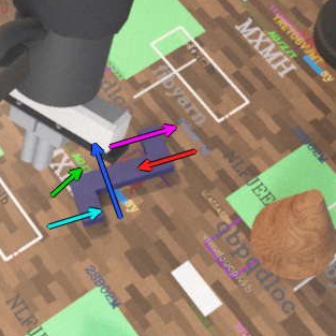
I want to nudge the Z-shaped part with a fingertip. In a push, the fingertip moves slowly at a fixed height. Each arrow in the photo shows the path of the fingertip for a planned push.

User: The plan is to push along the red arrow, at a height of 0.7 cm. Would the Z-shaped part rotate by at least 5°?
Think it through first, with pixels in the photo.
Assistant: The push goes from [194, 151] to [140, 167].
In the photo, it goes mostly left.
The center of mass is at [121, 174].
The push's line passes through the center of mass.
Pushing left, through the center of mass, slides it with almost no turn.
Answer: No.
